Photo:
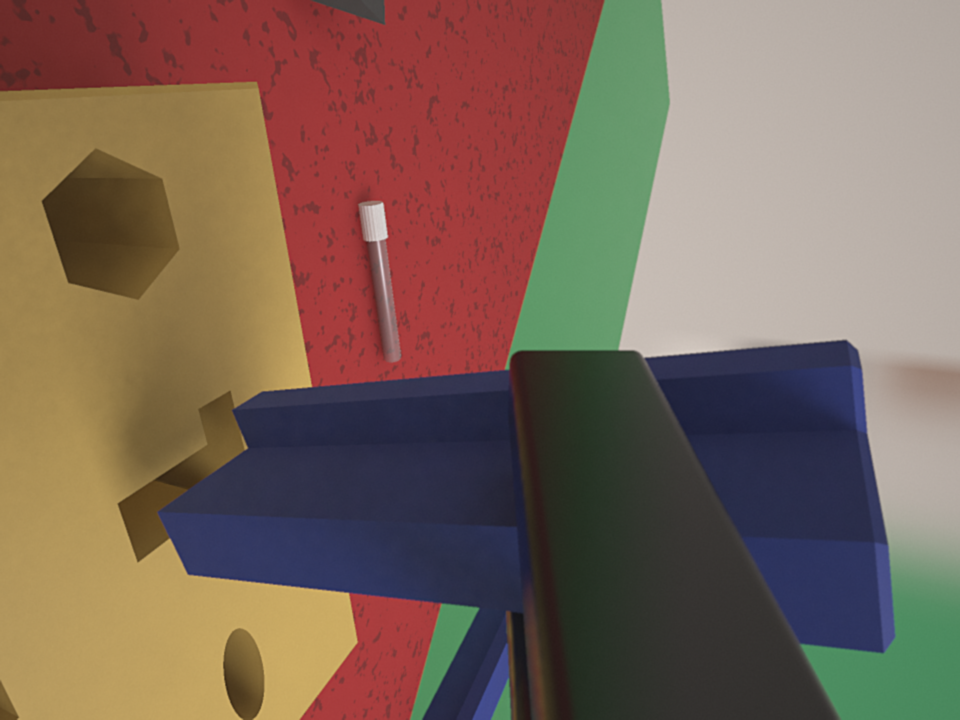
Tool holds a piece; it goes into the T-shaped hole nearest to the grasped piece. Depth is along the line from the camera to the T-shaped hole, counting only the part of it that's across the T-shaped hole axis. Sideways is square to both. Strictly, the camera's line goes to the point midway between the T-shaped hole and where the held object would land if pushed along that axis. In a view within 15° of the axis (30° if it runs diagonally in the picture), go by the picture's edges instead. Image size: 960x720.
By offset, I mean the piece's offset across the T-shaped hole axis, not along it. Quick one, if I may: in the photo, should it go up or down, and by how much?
Down, 0.8 mm
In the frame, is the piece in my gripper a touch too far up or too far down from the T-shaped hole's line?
up
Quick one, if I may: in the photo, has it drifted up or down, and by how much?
Up, 0.8 mm
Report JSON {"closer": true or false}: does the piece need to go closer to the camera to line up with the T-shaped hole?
{"closer": false}
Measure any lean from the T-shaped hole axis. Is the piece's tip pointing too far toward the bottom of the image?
Yes
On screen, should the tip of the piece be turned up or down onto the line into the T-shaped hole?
up
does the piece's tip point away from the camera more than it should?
yes
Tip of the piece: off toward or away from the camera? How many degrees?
Away, 9.2°
